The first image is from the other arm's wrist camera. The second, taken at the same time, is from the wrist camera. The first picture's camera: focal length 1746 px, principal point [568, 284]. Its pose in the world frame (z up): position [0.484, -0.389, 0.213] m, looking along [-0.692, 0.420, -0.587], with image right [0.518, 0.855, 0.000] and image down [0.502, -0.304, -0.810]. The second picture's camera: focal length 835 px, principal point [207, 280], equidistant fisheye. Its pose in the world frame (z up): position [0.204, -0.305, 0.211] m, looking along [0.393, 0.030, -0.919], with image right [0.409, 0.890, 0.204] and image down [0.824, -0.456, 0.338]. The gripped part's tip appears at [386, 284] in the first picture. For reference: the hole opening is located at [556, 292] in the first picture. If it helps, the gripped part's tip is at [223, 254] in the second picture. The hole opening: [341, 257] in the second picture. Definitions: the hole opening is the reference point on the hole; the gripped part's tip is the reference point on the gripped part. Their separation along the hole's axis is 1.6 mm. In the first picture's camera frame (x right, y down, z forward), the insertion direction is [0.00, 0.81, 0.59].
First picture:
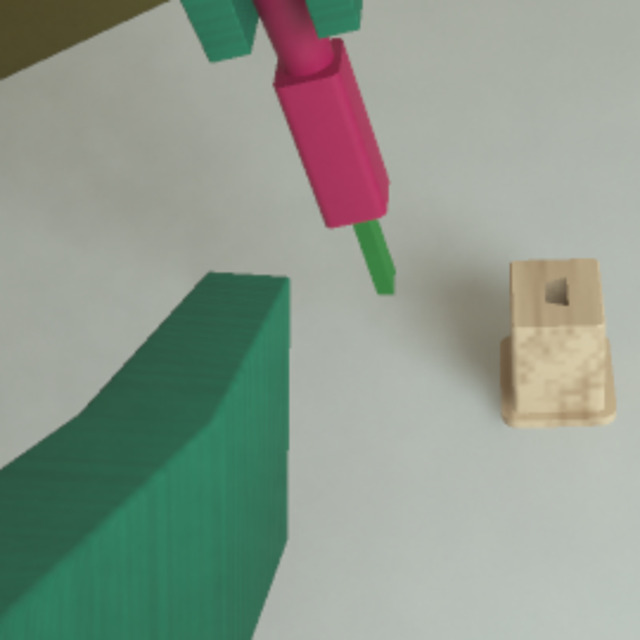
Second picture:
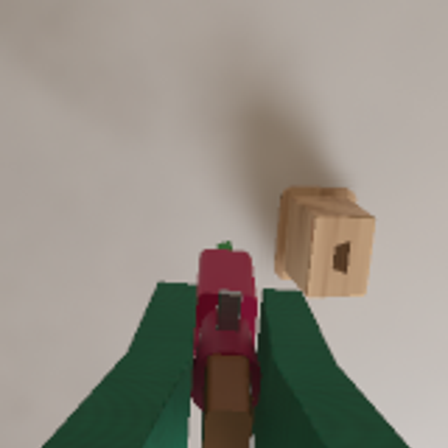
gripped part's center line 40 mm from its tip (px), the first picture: [312, 74]
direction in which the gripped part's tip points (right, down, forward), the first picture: [0.22, 0.79, 0.57]
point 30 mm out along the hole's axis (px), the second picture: [394, 306]
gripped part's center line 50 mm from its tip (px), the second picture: [225, 348]
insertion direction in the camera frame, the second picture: [-0.20, -0.34, 0.92]
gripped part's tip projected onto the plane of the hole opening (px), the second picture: [221, 252]
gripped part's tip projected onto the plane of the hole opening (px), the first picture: [387, 292]

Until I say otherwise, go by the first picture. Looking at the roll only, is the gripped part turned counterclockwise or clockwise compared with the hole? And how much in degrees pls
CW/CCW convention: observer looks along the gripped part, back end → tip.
0 degrees

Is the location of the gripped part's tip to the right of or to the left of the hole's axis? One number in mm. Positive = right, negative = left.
-28

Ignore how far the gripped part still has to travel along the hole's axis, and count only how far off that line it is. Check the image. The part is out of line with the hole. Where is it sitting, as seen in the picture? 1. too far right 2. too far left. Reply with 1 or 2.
2

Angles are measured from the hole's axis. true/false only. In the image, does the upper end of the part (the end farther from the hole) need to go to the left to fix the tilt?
false

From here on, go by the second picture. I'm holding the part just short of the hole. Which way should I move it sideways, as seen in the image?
Right.

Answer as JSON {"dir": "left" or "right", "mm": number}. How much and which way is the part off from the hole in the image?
{"dir": "left", "mm": 28}
